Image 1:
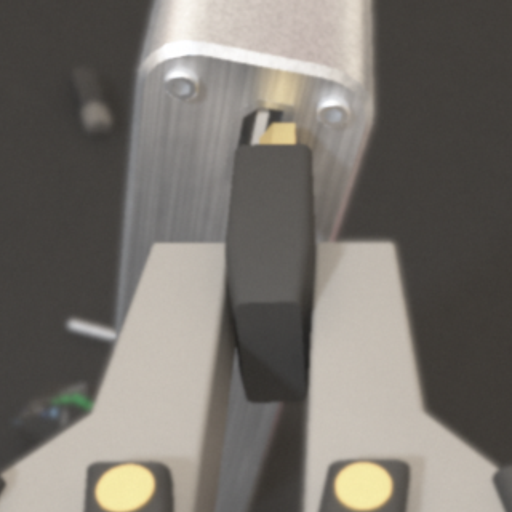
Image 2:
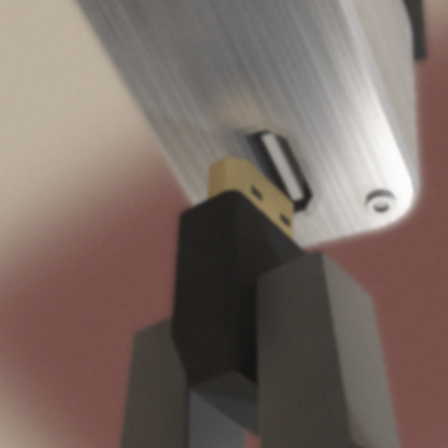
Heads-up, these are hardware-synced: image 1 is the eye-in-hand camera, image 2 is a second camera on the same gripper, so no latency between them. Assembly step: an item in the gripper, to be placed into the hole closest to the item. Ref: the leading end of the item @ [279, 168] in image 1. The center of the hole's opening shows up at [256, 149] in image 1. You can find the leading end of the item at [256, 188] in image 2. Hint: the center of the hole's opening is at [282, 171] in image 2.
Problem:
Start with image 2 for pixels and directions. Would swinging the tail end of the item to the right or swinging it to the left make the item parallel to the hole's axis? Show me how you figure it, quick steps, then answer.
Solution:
Leading end at [256, 188]
30 mm back along its center line: [253, 389]
If it were straight, that would be at [241, 370]
The difference has a component of 13.2 px to the right
At about 9.03 px/mm, that's 13.2 / 9.03 = 1.5 mm
Its tail end leans asin(1.5 / 30) = 3° that way, so its leading end points to the left
Answer: Left
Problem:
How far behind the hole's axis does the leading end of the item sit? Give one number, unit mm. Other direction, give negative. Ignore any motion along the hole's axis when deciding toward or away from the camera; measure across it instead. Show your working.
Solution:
Image 2: leading end at [256, 188], hole at [282, 171]
Image 1: leading end at [279, 168], hole at [256, 149]
Let g be the gap along the axis, d the offset away from image 2's camera, and s the offset to the right in image 2
s ≈ -3.1 mm
In image 2 it looks 2.2 mm out along the axis: 0.65 g + 0.76 d + 0.01 s = 2.2
In image 1 it looks 2.0 mm out along the axis: 0.67 g - 0.65 d - 0.37 s = 2.0
Solving: g = 2.3 mm, d = 1.0 mm
Answer: 1.0
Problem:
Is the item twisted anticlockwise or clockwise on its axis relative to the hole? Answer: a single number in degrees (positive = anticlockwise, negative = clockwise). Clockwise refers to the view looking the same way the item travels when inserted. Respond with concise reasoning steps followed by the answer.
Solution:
Across its leading end, its midline runs from [242, 195] to [271, 181]
Matched to the hole, that would run from [240, 192] to [273, 183]
So it's rolled about 13° anticlockwise
Answer: 13
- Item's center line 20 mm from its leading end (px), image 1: [275, 272]
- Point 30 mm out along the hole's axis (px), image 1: [238, 334]
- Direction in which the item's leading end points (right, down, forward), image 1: [-0.05, -0.67, 0.74]
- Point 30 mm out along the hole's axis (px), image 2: [271, 351]
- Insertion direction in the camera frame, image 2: [0.08, -0.75, 0.65]
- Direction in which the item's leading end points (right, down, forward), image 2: [0.03, -0.82, 0.57]
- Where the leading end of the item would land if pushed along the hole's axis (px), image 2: [257, 176]
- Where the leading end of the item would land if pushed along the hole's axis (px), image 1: [280, 156]
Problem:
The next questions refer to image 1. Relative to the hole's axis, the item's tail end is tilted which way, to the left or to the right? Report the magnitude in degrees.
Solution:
Right, 1 degree
